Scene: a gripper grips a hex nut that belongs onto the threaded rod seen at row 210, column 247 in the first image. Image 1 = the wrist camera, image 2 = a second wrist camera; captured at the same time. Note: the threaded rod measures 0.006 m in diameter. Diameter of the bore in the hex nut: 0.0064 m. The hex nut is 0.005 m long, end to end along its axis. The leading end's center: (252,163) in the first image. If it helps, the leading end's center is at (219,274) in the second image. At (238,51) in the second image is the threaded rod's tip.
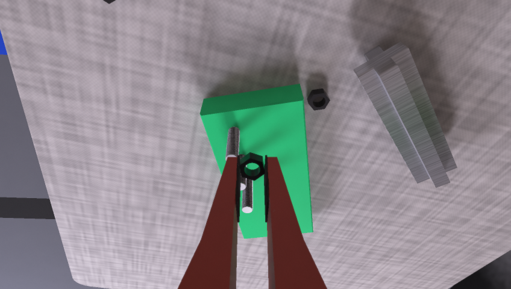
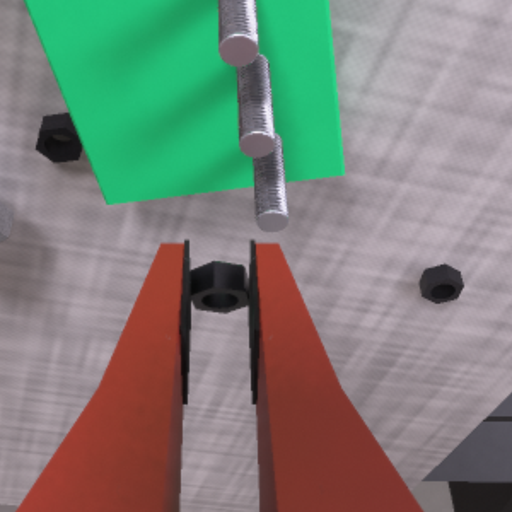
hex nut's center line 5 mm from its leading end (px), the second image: (220,300)
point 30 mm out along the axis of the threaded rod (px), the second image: (243,202)
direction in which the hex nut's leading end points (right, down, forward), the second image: [-0.01, -0.84, 0.54]
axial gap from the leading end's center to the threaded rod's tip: 7.6 mm
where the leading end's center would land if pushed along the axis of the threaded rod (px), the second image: (219,240)
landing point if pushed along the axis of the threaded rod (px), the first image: (252,151)

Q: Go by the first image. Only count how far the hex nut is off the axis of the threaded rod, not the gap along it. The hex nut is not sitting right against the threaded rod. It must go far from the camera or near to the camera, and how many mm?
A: Far from the camera, by 42.0 mm.

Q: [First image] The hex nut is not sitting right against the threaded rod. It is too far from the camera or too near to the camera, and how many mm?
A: Too near to the camera, by 42.0 mm.

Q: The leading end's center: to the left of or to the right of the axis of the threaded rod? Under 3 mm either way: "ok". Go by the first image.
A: ok

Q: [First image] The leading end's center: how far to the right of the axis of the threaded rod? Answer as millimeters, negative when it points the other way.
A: 2.1

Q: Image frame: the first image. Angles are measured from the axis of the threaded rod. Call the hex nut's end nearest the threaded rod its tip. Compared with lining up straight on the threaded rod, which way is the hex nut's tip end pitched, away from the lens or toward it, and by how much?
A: Away from the lens, 11.9°

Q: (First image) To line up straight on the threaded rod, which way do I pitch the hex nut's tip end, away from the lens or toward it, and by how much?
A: Toward the lens, 11.9°
